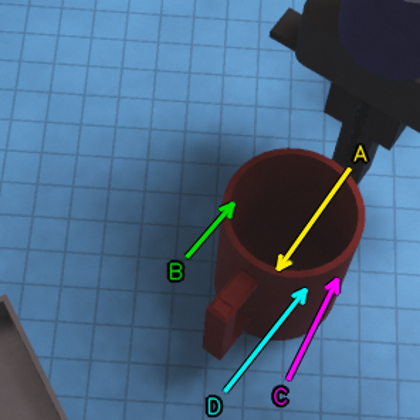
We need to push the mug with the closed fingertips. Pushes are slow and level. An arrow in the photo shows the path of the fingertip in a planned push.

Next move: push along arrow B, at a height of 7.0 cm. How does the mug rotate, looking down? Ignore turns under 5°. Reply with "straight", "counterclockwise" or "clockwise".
clockwise
